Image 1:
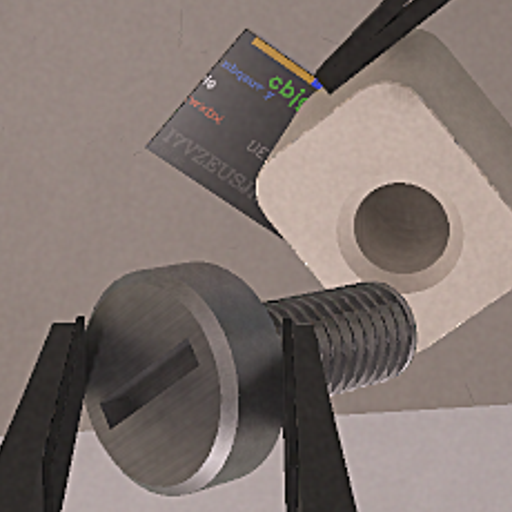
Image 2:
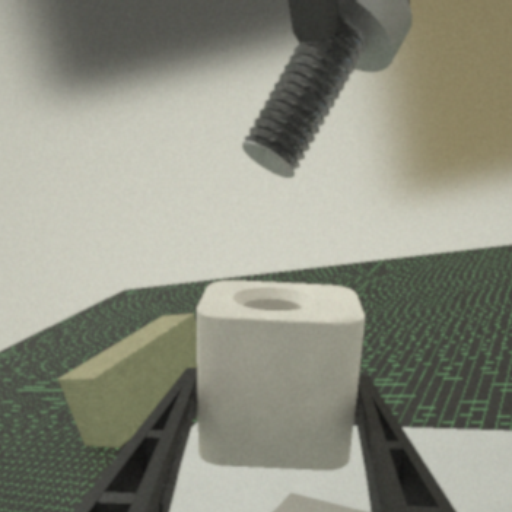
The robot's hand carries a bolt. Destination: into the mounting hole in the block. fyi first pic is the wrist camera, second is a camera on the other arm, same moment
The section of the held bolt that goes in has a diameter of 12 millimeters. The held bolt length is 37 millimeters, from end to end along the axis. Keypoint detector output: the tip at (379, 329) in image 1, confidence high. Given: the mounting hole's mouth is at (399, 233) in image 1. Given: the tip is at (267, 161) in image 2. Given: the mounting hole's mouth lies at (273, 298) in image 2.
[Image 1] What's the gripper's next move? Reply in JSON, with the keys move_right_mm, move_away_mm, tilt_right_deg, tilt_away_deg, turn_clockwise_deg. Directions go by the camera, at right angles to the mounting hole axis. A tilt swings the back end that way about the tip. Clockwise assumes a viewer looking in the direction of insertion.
{"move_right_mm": -1.3, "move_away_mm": -2.2, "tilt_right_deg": 33, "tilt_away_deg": 0, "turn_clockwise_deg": 0}
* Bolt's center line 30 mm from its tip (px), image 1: (196, 373)
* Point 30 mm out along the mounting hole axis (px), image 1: (370, 320)
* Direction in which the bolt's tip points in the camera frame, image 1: [0.68, -0.05, 0.73]
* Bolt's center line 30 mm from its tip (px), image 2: (344, 25)
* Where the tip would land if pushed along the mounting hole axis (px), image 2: (262, 296)
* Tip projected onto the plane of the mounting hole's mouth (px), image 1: (404, 251)
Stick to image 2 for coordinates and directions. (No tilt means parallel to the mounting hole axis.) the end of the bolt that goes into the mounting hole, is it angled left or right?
left
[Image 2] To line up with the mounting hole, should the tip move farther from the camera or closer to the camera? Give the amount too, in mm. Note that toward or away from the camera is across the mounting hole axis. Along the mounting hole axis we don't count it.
Closer, 1 mm
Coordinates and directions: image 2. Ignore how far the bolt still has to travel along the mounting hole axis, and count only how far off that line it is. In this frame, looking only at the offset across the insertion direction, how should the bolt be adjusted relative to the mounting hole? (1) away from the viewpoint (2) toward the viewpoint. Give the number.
2
